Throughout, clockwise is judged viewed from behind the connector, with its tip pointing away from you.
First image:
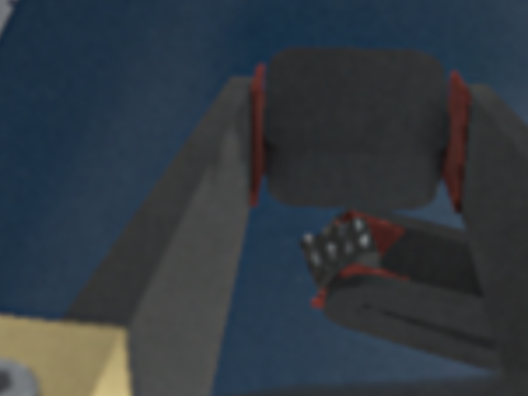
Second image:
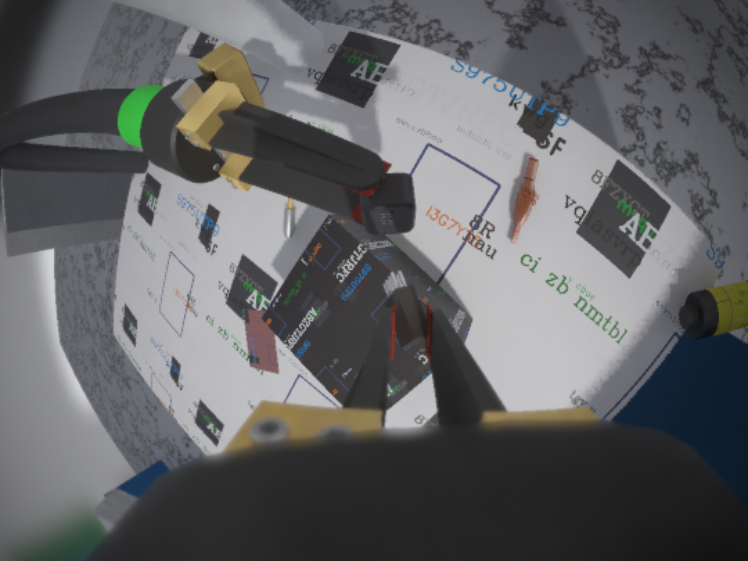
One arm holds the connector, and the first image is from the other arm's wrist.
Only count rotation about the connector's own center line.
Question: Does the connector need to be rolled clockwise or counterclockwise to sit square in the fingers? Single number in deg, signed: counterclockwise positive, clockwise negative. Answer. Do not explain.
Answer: 20
